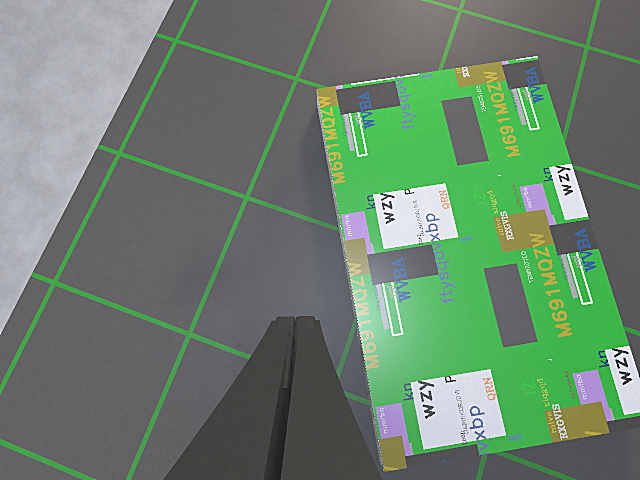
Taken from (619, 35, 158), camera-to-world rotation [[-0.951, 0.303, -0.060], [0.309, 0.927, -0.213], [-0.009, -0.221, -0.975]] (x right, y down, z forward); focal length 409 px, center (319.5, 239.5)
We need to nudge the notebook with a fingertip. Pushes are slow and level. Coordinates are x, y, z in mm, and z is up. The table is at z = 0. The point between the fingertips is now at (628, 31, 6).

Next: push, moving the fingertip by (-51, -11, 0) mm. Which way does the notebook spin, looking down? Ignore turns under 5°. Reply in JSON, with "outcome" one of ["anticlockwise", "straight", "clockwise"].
{"outcome": "straight"}

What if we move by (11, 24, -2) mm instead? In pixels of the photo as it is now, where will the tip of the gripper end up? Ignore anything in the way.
(287, 406)
